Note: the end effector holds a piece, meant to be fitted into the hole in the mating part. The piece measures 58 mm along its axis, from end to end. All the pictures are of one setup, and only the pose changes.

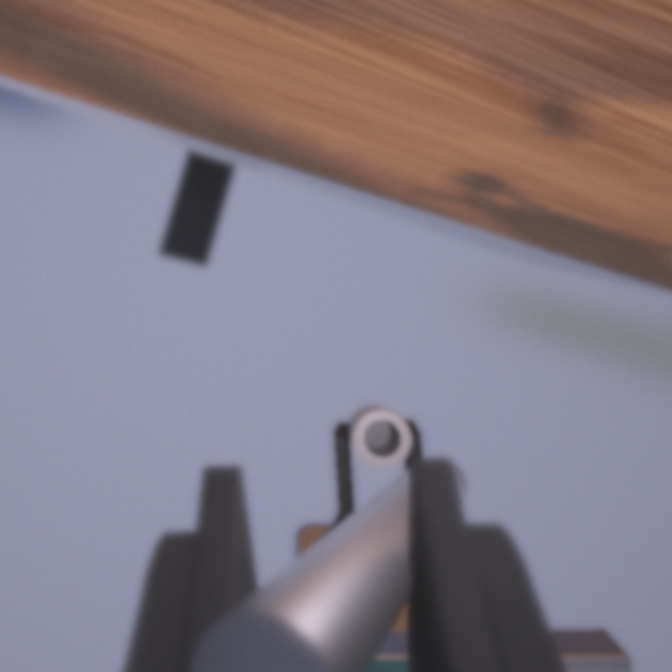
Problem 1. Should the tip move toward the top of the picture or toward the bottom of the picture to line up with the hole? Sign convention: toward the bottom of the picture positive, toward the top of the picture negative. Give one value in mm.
-1.2
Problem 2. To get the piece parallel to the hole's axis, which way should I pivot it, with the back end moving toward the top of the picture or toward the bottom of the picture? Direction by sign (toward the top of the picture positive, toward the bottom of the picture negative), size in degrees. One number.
2
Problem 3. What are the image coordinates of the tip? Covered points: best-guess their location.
(437, 485)
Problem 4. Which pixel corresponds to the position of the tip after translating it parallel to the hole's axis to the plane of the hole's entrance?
(391, 445)

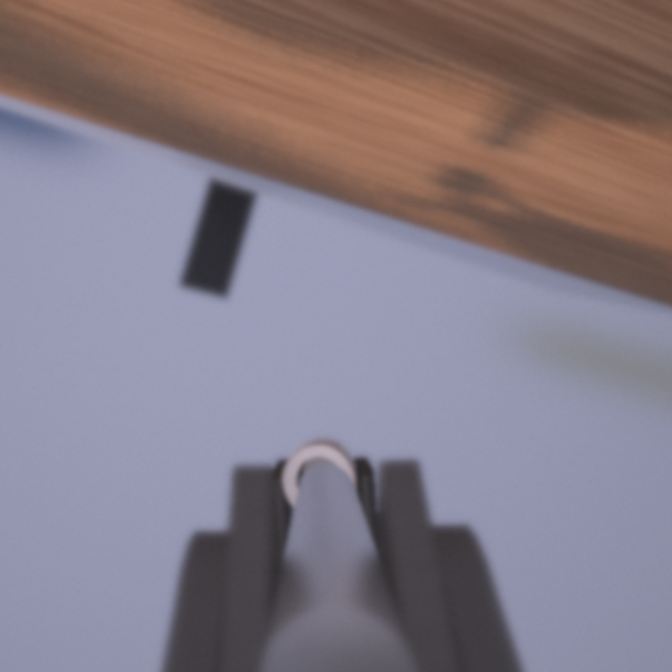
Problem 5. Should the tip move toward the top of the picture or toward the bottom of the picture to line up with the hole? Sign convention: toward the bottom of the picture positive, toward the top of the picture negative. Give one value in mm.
0.6
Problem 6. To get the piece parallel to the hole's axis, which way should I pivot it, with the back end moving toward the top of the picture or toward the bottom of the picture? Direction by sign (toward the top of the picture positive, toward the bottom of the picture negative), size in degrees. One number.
2
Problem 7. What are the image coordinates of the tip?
(326, 492)
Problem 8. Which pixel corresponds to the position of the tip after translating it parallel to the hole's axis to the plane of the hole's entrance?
(331, 476)

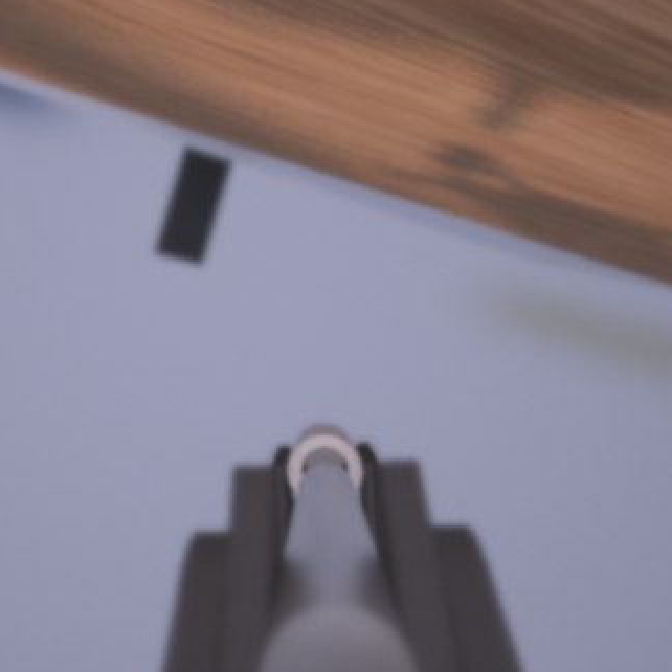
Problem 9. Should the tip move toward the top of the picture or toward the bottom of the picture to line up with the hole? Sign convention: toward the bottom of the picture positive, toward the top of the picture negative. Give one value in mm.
0.0
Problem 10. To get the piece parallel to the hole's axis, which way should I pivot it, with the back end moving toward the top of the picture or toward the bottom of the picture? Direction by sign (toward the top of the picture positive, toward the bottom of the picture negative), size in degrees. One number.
0
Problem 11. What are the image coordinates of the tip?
(326, 492)
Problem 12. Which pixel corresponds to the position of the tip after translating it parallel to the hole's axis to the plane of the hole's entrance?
(325, 470)

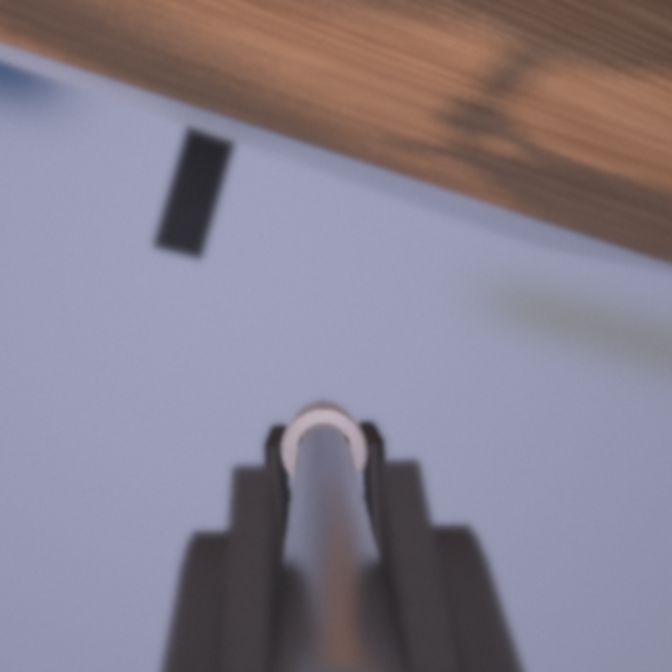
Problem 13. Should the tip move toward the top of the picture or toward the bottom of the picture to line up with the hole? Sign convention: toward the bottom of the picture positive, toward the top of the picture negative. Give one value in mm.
0.0
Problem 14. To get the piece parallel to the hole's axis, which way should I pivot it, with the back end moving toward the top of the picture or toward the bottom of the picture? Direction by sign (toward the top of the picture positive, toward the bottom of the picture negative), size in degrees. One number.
6
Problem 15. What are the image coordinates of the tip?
(324, 457)
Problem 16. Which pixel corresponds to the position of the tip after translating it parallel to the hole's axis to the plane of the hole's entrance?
(323, 450)

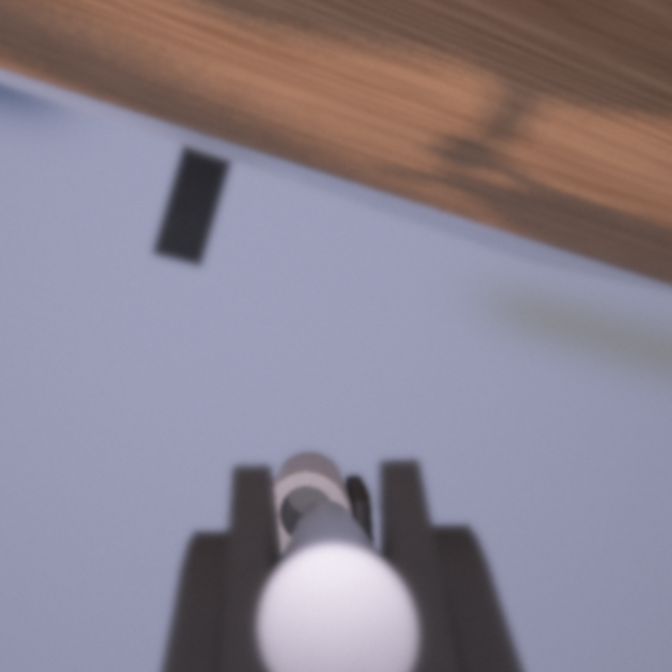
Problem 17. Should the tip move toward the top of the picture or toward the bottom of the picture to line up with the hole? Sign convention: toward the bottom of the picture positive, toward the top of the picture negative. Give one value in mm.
-0.5
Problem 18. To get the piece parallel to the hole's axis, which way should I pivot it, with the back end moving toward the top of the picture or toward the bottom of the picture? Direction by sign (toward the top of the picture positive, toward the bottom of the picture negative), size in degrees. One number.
-6
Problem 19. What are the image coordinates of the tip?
(326, 529)
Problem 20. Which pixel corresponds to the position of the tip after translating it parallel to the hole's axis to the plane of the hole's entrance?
(326, 519)

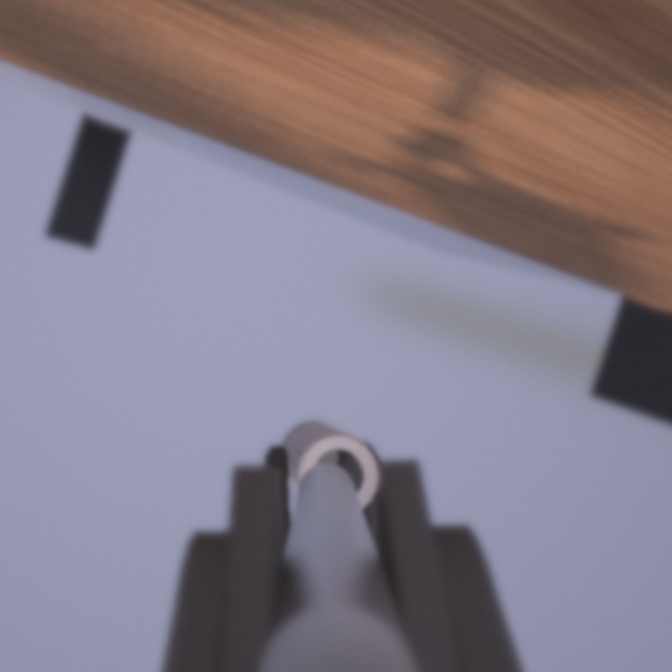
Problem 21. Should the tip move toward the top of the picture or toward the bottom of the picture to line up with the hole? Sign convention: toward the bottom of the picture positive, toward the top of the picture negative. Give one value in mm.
-0.2
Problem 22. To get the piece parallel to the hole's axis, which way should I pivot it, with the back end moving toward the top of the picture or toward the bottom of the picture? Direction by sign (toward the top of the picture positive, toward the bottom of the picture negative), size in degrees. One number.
-1
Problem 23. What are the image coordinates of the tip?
(326, 492)
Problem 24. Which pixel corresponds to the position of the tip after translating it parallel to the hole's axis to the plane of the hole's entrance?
(310, 476)

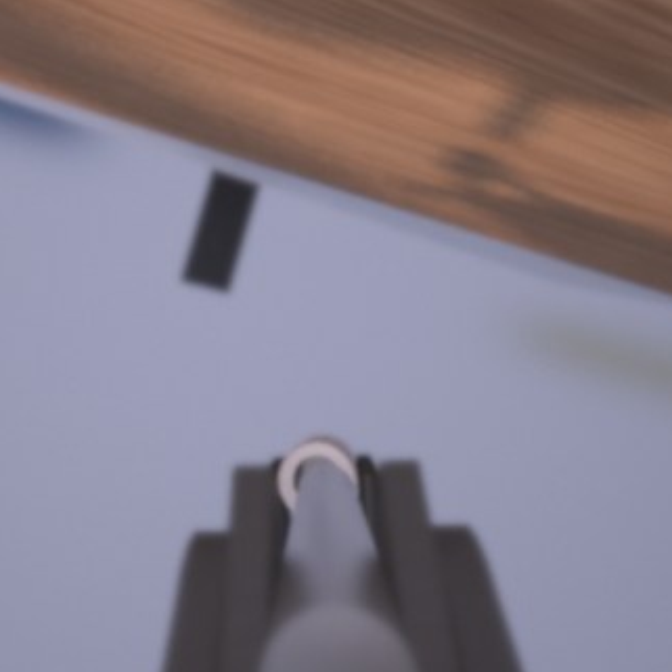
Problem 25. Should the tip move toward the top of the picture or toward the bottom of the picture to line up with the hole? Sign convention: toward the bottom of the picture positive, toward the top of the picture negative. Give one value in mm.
0.1
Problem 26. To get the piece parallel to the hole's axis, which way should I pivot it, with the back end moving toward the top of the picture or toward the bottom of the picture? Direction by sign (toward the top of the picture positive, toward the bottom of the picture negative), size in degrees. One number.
2
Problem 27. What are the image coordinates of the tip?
(326, 492)
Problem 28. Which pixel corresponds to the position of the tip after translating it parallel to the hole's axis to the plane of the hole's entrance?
(330, 480)

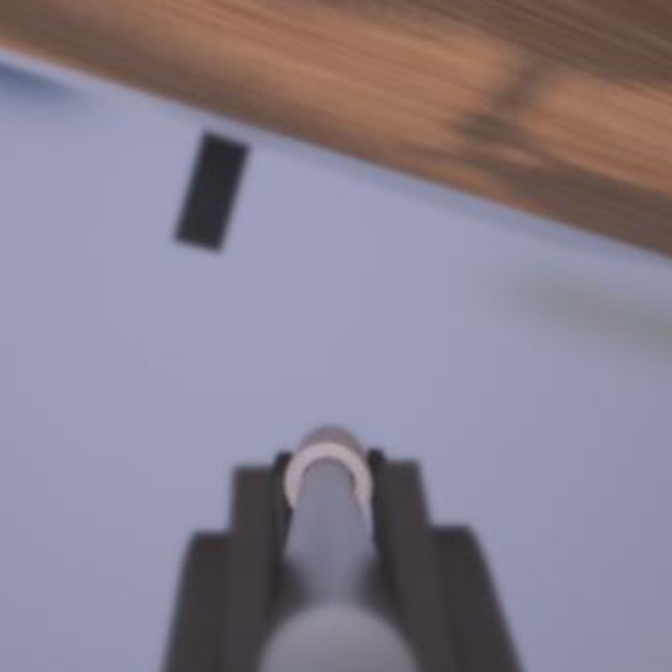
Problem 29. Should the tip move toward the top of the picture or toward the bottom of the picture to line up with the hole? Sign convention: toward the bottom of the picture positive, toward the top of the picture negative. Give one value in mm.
0.1
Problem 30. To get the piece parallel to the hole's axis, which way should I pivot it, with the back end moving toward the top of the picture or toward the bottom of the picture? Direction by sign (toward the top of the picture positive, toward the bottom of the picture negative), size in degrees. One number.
-1
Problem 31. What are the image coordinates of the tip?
(326, 492)
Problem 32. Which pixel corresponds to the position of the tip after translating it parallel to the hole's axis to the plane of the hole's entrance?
(327, 483)
